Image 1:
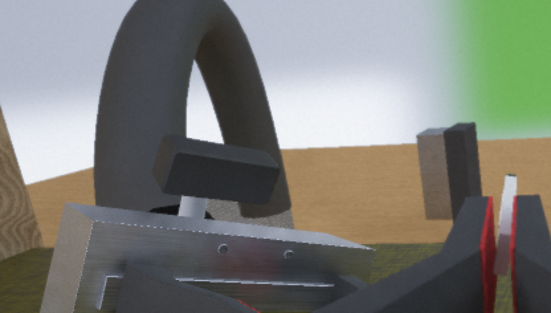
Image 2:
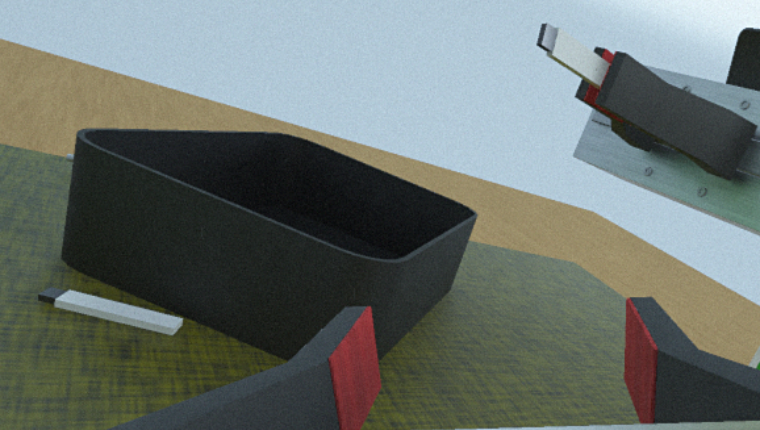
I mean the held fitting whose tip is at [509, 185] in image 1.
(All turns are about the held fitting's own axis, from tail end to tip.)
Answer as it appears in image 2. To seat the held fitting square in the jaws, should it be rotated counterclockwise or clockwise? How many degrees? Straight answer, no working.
11° clockwise

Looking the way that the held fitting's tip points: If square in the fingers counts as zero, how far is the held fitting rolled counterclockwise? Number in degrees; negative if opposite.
-11
